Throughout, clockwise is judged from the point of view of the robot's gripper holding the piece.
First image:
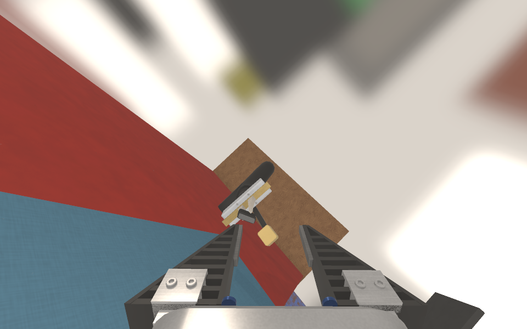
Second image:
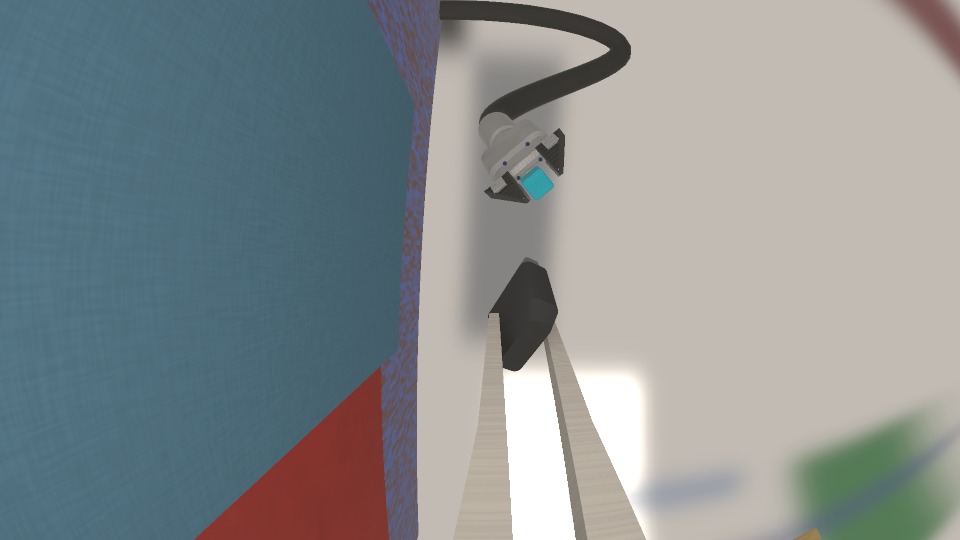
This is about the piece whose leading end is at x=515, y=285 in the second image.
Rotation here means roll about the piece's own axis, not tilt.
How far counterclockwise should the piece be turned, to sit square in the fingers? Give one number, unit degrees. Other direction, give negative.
26.7
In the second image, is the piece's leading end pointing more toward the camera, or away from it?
Away
